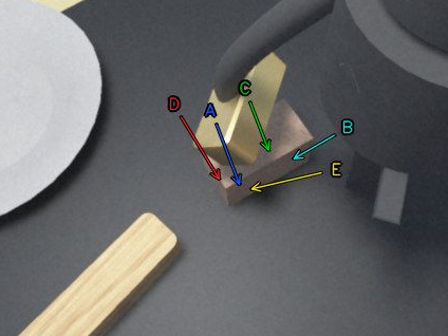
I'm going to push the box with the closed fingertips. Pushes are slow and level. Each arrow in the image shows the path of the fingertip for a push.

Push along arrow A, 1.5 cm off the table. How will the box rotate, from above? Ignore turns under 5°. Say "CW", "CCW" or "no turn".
CCW
